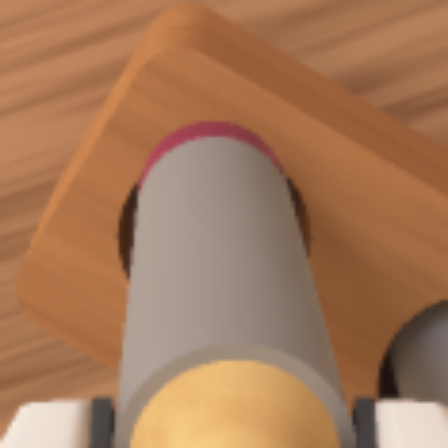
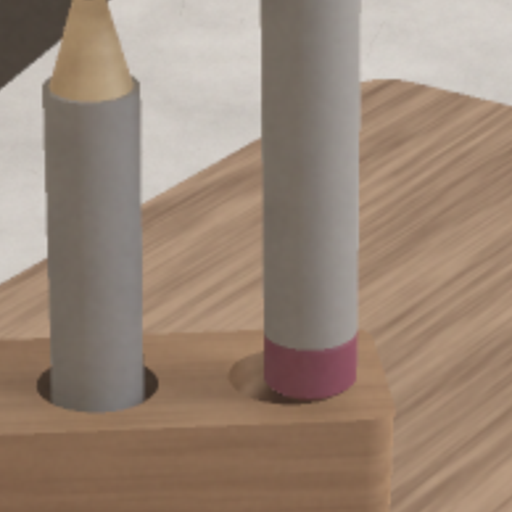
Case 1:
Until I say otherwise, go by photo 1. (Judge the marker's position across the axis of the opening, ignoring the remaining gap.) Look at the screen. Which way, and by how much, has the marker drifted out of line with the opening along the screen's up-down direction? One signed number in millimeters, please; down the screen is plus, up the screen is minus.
-6.7 mm
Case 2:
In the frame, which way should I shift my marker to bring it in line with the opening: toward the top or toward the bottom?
bottom
